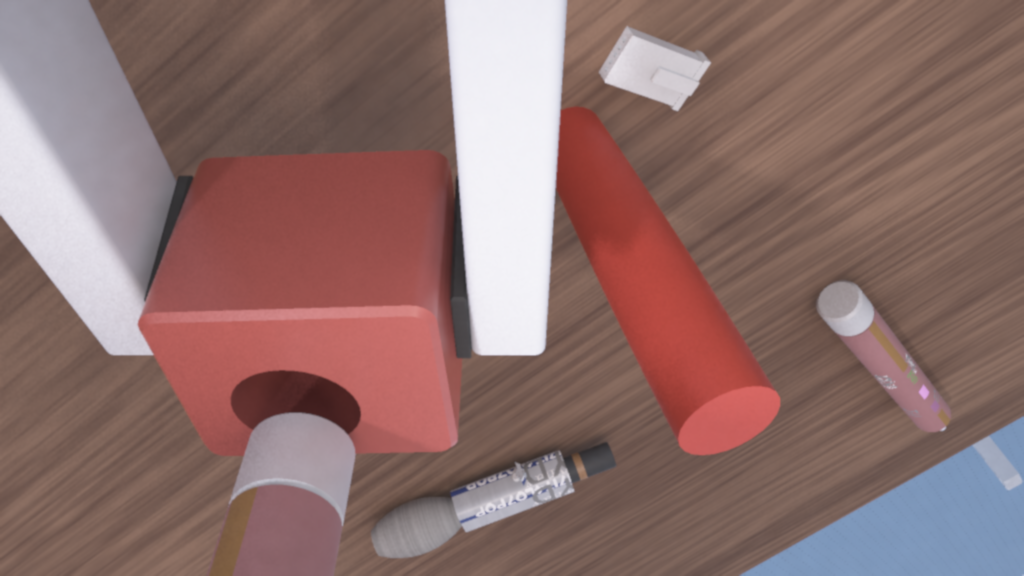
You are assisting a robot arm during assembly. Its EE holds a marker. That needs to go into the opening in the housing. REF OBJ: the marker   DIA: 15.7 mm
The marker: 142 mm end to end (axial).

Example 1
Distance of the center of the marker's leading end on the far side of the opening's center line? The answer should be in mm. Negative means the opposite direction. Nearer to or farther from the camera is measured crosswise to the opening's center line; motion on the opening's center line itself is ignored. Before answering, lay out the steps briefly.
Leading end at [303, 445], opening at [296, 409]
Gap along the axis ≈ 2.6 mm
Pushed straight in, it lands at [306, 430]
Its miss has a component of 19.8 px farther from the camera
Scale that way ≈ 3.7 px/mm
Offset = 19.8 / 3.7 = 5.4 mm
So: 5.4
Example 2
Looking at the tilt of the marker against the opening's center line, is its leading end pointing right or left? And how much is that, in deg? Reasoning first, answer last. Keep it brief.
Leading end at [303, 445]
10 mm back along its center line: [290, 498]
If it were straight, that would be at [291, 506]
The difference has a component of 2.7 px left
At about 7.24 px/mm, that's 2.7 / 7.24 = 0.4 mm
Its tail end leans asin(0.4 / 10) = 2° that way, so its leading end points right
So: 2° right
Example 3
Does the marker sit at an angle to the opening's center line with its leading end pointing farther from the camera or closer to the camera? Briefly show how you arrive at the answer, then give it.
If it were straight, the marker would be seen about 59° from end-on
It's seen about 48° from end-on
Its tail end leans 59 - 48 = 11° closer to the camera, so its leading end points farther from the camera
So: Farther
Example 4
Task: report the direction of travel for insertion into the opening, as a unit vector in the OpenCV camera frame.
[0.01, -0.74, 0.68]
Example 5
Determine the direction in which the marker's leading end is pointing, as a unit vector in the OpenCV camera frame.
[-0.01, -0.60, 0.80]
